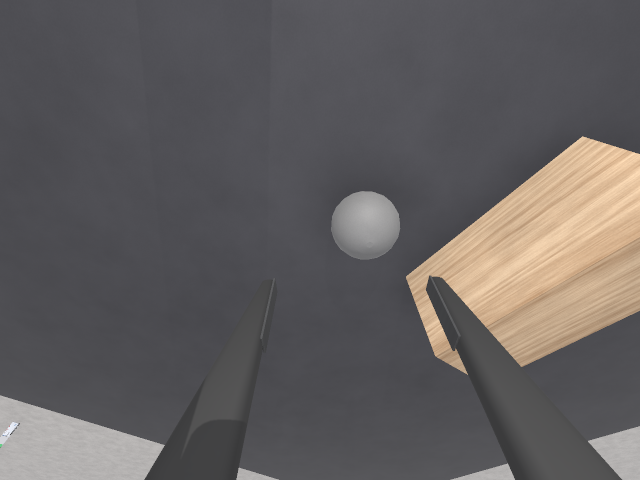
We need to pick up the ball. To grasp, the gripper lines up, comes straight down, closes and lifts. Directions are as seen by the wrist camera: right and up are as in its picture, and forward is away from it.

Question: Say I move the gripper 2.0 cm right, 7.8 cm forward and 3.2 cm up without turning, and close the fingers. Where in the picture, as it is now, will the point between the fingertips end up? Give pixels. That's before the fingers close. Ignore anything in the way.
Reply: (367, 219)

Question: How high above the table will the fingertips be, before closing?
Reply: 2.9 cm

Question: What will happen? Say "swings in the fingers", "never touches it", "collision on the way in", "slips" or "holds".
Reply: holds

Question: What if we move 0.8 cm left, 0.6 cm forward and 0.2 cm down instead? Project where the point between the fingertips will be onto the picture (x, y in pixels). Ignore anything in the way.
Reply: (332, 285)

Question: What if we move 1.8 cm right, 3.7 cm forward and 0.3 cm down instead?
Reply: (376, 277)

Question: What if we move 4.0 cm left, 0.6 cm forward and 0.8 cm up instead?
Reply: (258, 263)
